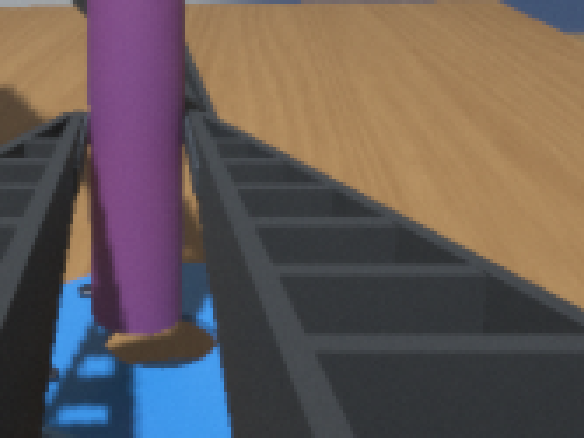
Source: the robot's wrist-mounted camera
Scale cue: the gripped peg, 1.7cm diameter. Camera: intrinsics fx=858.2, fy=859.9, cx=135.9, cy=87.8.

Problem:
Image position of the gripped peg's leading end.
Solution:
[136, 311]
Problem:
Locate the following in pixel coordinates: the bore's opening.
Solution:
[161, 338]
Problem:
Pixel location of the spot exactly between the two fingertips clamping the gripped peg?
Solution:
[136, 123]
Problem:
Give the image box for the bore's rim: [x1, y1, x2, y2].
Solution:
[106, 311, 217, 368]
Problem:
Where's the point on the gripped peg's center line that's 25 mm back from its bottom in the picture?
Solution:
[136, 186]
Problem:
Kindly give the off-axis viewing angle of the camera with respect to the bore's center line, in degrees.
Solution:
61 degrees
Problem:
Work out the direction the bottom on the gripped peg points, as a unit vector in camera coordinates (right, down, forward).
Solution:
[0.00, 0.97, 0.24]
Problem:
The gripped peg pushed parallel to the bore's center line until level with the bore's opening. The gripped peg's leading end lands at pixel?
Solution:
[137, 346]
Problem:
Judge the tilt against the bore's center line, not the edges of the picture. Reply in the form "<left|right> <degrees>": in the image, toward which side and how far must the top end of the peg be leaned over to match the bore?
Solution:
left 2
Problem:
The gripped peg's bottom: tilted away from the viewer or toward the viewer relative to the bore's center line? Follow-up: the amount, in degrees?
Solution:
away, 1 degree
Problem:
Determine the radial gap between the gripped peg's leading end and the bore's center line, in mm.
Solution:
5.4 mm
